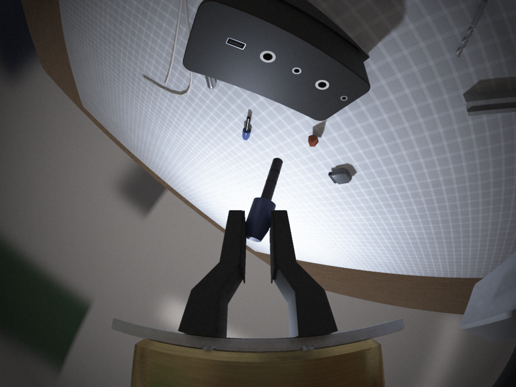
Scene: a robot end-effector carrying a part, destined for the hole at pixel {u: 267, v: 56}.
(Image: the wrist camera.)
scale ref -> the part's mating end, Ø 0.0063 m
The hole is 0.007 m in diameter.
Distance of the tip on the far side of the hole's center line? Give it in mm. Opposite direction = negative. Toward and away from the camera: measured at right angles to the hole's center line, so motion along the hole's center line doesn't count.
19.5
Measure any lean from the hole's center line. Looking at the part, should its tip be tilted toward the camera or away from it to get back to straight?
toward
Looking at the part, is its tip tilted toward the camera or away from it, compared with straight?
away
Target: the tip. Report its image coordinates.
[278, 159]
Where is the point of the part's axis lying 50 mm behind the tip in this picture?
[253, 236]
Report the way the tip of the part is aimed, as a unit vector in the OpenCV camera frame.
[0.29, -0.86, 0.41]
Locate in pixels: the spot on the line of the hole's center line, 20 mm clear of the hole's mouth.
[265, 74]
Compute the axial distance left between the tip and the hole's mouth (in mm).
73.8 mm
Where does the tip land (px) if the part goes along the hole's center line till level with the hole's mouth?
[284, 77]
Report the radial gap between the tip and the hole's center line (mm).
24.1 mm
